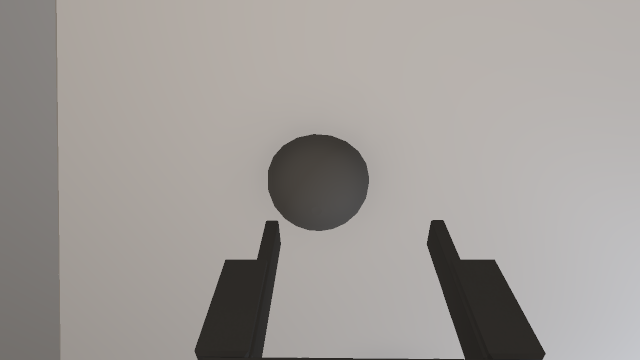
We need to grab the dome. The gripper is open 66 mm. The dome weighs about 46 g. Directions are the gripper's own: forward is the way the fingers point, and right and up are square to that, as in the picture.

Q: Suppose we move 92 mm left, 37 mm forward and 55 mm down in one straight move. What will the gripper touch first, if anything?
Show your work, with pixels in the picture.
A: Path of the gripper's tip: (353, 231) to (201, 258)
Height above the table: 76 mm to 38 mm
Nothing is in the way.
Answer: Nothing
